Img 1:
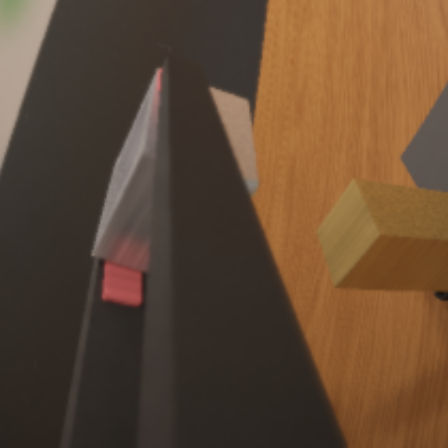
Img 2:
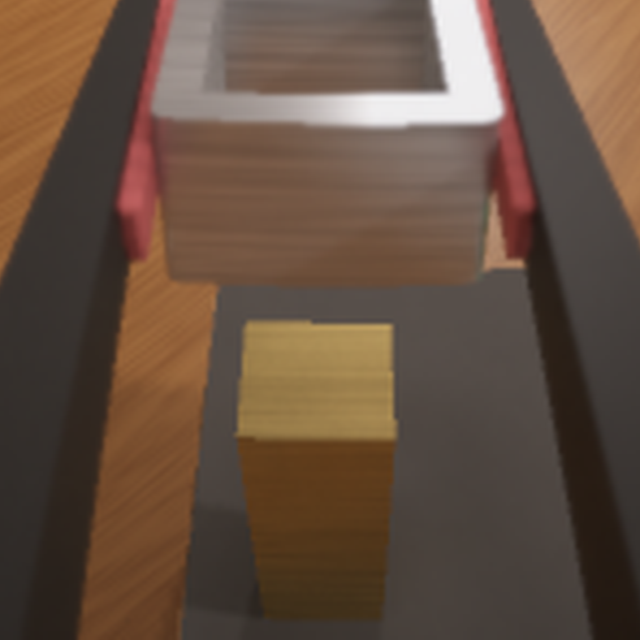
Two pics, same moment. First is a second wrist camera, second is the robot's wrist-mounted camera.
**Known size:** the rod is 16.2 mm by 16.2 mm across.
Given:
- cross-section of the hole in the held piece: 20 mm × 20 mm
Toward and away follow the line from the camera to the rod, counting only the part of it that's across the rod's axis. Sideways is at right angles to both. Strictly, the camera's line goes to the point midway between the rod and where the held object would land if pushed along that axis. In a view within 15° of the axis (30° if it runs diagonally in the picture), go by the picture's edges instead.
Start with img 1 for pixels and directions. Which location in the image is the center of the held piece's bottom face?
(222, 191)
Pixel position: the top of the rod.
(345, 232)
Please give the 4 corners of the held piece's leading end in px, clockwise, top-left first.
(248, 97), (260, 186), (191, 288), (195, 194)
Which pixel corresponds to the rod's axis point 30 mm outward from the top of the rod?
(205, 209)
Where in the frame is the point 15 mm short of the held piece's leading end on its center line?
(146, 167)
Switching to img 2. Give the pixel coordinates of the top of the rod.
(316, 379)
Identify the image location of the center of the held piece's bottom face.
(323, 191)
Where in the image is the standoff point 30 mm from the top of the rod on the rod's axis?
(311, 203)
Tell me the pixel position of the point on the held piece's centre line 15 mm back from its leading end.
(325, 67)
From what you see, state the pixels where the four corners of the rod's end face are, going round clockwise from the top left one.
(245, 321), (390, 323), (395, 439), (236, 437)
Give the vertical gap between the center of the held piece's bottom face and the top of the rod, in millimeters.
26.5 mm
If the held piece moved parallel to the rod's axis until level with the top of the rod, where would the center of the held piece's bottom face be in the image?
(326, 344)
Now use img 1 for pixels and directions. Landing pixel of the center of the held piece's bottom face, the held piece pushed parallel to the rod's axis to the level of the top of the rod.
(340, 212)
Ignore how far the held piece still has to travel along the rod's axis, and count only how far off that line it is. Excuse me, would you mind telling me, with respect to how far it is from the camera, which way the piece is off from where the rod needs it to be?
Too far from the camera
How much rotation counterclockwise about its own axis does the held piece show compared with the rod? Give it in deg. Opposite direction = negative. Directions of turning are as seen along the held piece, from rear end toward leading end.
1
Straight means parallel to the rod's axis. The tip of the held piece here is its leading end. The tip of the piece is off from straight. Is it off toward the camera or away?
toward
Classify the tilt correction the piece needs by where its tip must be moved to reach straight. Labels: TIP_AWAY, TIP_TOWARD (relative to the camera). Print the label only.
TIP_AWAY
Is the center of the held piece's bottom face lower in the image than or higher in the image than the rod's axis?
Higher
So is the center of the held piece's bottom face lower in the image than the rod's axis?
No
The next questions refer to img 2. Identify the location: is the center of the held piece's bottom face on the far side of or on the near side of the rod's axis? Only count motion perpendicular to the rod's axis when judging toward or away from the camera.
Far side
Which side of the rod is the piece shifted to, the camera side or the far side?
The far side, 4.9 mm.
